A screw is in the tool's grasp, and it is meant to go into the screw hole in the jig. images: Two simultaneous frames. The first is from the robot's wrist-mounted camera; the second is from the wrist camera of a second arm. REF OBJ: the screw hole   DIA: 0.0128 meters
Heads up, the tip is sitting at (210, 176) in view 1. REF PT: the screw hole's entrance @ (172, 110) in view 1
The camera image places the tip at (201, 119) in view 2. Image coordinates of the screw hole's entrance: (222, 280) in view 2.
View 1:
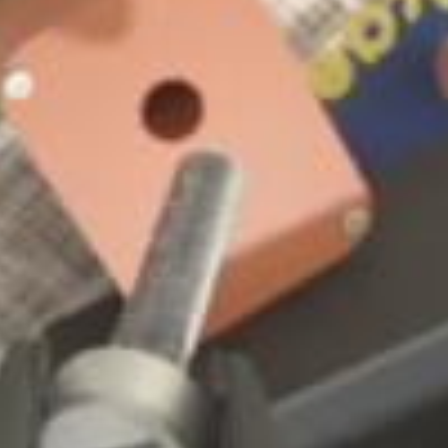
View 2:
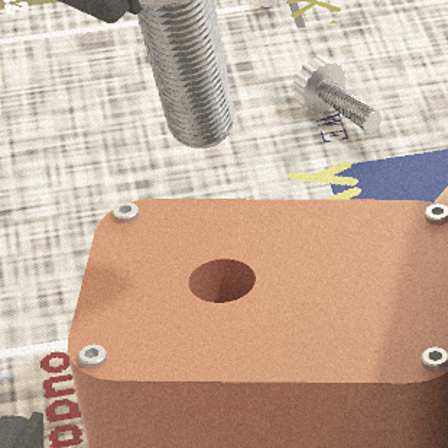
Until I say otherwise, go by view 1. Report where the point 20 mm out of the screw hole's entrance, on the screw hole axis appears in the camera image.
(194, 142)

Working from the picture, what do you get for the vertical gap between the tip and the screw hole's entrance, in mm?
37 mm

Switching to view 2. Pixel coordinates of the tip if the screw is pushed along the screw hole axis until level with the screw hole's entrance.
(221, 284)

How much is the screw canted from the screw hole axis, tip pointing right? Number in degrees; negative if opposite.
3

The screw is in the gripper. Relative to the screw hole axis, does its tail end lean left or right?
Left

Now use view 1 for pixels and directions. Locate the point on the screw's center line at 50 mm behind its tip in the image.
(142, 374)

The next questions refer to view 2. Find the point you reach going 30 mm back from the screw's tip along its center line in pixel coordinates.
(181, 31)

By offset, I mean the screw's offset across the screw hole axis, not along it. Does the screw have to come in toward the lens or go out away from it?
out

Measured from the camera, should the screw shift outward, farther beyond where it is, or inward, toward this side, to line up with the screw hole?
Outward

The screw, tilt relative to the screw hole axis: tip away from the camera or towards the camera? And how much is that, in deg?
Away, 29 deg

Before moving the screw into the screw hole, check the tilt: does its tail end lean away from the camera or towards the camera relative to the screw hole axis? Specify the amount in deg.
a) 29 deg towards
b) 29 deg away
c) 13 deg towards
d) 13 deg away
a

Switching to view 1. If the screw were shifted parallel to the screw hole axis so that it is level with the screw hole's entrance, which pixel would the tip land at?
(167, 113)

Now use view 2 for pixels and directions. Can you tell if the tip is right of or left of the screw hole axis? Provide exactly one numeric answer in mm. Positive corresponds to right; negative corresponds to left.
0

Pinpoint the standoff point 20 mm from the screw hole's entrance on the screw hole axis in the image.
(211, 196)

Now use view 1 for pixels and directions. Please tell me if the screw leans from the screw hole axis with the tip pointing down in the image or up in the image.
Up

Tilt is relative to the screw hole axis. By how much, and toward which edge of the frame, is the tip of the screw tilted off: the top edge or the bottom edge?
16° toward the top edge

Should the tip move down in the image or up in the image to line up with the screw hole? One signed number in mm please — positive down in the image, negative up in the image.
-1
